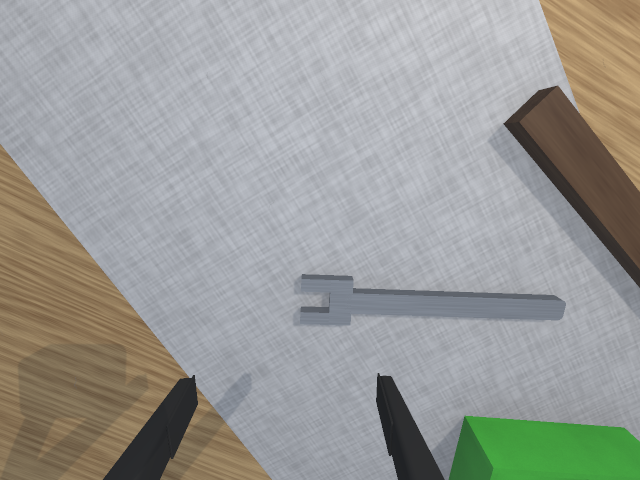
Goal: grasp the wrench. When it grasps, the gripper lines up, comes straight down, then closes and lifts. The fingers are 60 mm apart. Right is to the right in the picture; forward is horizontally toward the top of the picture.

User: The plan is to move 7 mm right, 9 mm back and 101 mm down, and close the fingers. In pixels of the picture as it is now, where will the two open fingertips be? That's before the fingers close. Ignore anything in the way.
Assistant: (262, 291) and (358, 290)

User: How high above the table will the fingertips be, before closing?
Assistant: 4 mm

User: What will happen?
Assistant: A finger hits the wrench on the way in.

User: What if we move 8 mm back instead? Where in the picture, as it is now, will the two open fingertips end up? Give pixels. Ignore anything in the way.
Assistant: (198, 408) and (375, 406)

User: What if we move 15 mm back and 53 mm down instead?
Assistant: (235, 341) and (356, 340)

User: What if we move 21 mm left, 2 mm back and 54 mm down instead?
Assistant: (190, 316) and (314, 315)

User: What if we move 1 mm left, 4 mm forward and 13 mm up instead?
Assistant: (176, 410) and (381, 408)
